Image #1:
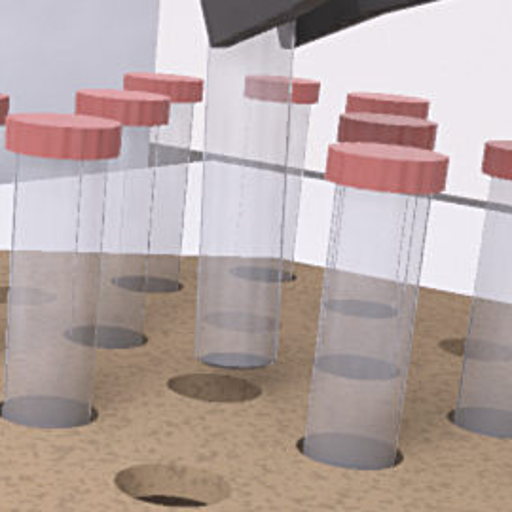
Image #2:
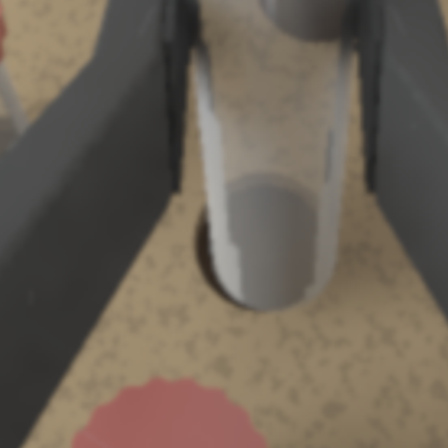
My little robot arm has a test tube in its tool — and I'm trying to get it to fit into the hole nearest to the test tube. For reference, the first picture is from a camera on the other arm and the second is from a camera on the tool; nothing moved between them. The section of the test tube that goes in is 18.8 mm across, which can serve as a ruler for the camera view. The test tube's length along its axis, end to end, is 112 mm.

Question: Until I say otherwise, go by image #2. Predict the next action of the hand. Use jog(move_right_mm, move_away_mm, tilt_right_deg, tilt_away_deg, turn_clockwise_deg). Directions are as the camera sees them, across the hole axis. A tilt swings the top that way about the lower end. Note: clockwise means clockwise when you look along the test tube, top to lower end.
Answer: jog(-1.8, 4.0, 0, -4, 0)
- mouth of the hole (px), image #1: [214, 387]
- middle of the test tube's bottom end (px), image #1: [235, 360]
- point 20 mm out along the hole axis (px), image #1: [222, 304]
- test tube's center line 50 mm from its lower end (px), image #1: [246, 142]
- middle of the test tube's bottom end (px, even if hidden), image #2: [274, 252]
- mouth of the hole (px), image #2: [263, 240]
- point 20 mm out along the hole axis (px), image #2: [262, 200]
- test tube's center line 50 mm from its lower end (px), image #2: [274, 114]
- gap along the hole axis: 7 mm
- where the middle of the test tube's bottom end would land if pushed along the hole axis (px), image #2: [275, 265]
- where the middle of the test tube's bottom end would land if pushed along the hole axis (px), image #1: [232, 390]
